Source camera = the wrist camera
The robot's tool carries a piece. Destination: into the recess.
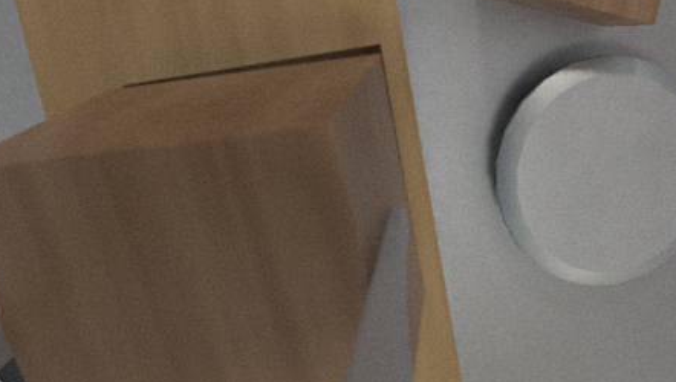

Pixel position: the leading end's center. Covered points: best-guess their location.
(276, 195)

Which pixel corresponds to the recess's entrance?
(281, 182)

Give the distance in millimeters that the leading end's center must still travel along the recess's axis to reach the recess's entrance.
Hard to tell from nearly end-on: about 4 to 19 mm. A look from the side would settle it.

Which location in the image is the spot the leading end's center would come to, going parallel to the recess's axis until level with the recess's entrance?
(281, 182)

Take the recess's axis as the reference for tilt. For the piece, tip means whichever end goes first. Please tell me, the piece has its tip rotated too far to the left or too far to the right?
Too far to the right.

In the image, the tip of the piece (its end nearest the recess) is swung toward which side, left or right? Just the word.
right

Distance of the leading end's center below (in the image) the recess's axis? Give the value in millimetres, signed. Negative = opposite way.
-0.1

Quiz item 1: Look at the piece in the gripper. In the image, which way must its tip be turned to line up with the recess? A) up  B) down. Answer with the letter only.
B

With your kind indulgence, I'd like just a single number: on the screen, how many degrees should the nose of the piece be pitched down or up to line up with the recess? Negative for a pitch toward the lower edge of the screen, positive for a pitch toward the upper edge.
-11°
